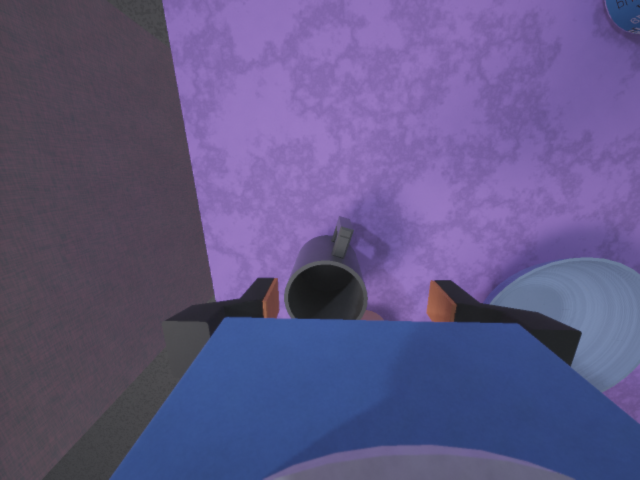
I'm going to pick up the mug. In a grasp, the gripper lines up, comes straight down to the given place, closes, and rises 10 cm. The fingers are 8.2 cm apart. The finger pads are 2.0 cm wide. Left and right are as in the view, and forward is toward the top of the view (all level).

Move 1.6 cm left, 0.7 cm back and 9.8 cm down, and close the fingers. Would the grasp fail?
No.

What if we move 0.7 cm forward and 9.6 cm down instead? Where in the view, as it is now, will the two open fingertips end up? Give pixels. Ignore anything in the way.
[299, 237] and [389, 237]

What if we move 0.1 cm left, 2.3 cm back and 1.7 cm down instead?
[283, 313] and [411, 316]

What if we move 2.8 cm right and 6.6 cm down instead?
[330, 255] and [433, 256]

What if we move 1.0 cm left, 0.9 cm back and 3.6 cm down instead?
[276, 279] and [392, 281]

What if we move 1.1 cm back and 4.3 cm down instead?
[291, 279] and [403, 281]

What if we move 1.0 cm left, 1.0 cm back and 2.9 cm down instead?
[273, 285] and [394, 287]

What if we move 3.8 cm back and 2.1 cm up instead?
[274, 378] and [434, 383]

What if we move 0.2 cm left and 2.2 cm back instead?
[277, 327] and [419, 331]
